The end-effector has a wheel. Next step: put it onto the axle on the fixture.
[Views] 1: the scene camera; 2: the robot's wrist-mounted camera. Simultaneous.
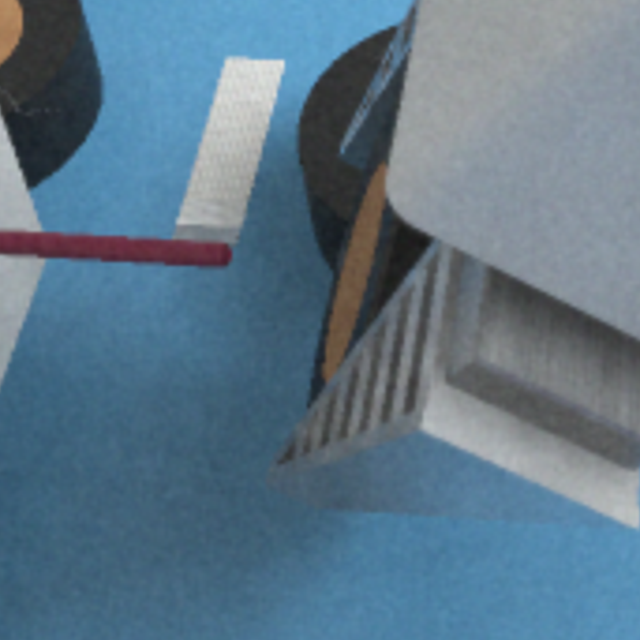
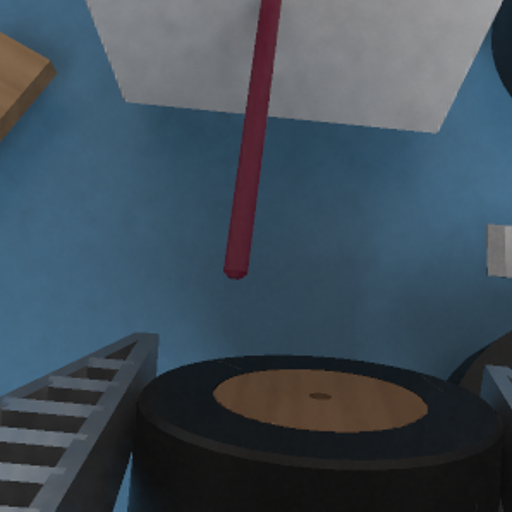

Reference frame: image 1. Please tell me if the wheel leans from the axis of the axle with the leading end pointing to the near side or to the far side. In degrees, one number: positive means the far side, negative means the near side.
-17.4
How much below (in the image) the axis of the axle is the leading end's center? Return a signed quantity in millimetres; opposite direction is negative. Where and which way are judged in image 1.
1.1
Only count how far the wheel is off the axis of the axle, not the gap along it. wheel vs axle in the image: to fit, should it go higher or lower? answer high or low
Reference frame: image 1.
high
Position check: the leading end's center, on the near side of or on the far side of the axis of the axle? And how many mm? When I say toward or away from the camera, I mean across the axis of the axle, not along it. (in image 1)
Far side, 23.7 mm
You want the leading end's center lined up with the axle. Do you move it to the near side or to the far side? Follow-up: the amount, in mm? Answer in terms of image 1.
Near side, 23.7 mm
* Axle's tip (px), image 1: (230, 255)
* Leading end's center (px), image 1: (354, 271)
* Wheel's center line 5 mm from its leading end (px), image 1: (389, 279)
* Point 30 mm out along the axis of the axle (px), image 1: (465, 269)
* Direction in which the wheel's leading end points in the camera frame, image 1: [-0.95, -0.27, -0.14]
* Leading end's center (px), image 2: (320, 396)
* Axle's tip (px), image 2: (234, 277)
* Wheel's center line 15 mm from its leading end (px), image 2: (313, 502)
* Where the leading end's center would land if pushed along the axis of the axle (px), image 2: (326, 315)
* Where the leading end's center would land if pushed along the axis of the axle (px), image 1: (272, 266)
